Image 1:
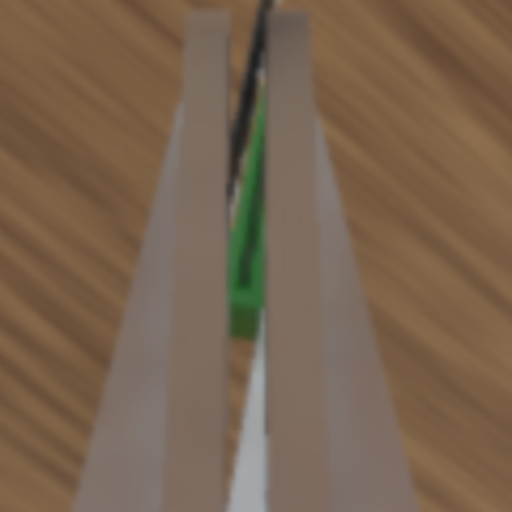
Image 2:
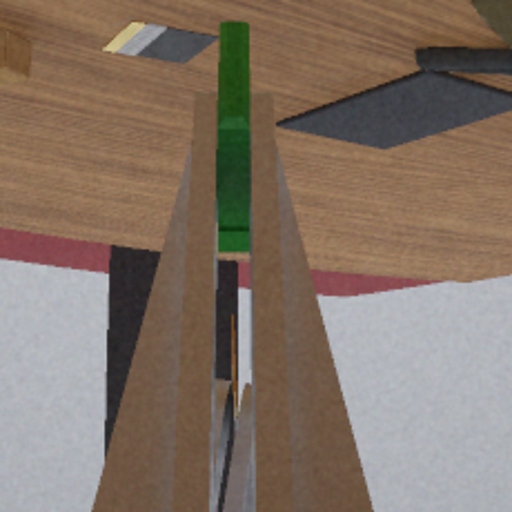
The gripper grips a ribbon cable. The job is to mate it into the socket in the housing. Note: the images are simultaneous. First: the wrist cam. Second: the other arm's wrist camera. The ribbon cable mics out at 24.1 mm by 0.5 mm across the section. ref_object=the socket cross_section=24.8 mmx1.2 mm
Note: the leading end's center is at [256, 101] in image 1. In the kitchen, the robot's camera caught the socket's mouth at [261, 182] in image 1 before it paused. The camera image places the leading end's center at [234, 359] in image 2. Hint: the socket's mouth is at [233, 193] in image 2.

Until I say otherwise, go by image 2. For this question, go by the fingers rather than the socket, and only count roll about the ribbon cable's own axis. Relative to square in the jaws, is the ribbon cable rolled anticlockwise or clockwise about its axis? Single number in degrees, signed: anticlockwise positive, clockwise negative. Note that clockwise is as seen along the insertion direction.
-11
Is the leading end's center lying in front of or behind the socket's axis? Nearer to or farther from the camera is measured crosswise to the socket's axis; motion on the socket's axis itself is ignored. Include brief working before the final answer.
Image 2: leading end at [234, 359], socket at [233, 193]
Image 1: leading end at [256, 101], socket at [261, 182]
Let g be the gap along the axis, d the offset away from image 2's camera, and s the offset to the right in image 2
s ≈ 0.2 mm
In image 2 it looks 34.5 mm out along the axis: 0.73 g - 0.68 d = 34.5
In image 1 it looks 7.3 mm out along the axis: 0.23 g + 0.96 d + 0.13 s = 7.3
Solving: g = 44.4 mm, d = -3.1 mm
Answer: In front
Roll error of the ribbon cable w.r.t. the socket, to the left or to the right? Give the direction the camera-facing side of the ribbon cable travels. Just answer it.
Right
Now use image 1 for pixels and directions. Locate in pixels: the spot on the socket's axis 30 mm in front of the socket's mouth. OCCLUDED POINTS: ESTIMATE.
[263, 112]
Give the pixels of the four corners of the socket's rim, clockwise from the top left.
[273, 78], [283, 79], [247, 288], [237, 286]
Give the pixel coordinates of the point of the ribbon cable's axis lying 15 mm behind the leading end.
[257, 53]
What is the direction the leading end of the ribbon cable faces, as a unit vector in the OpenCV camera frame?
[-0.01, 0.43, 0.91]
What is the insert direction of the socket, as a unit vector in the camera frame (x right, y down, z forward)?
[-0.01, 0.43, 0.91]
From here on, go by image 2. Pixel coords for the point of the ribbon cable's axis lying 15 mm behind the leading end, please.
[234, 400]
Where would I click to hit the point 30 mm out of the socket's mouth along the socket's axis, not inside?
[233, 303]
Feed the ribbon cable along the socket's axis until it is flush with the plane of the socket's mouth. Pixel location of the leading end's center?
[234, 205]
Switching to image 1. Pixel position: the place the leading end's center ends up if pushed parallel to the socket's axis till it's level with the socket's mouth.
[254, 207]
